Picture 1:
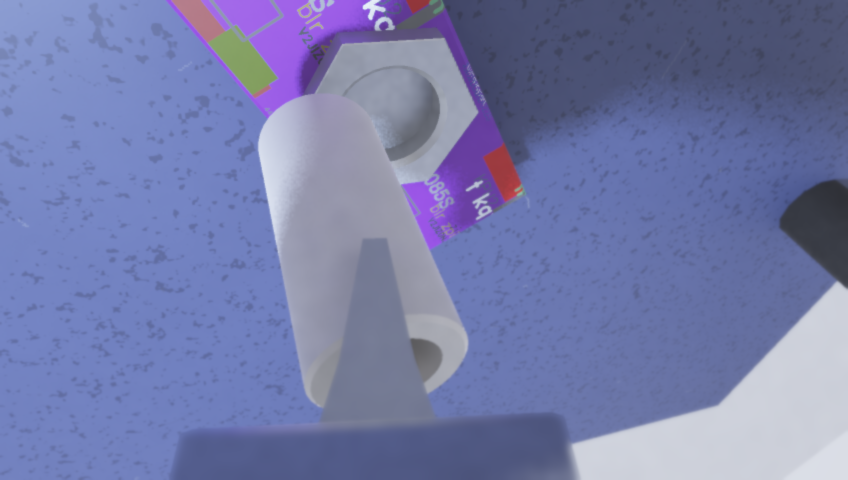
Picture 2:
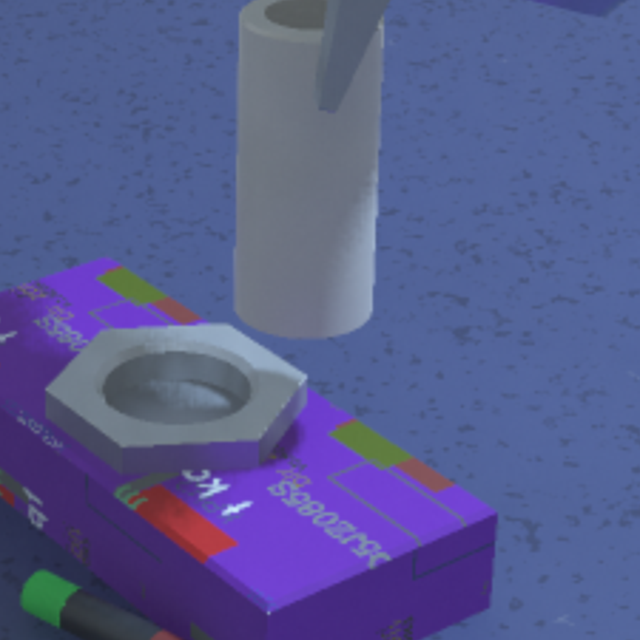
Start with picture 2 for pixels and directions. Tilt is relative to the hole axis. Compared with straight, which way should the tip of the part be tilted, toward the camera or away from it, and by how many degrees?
Away from the camera, 2°

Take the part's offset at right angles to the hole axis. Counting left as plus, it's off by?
-30.1 mm

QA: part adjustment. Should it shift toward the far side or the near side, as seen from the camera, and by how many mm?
Far side, 6.9 mm

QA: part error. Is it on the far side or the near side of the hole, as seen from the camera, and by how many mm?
Near side, 6.9 mm
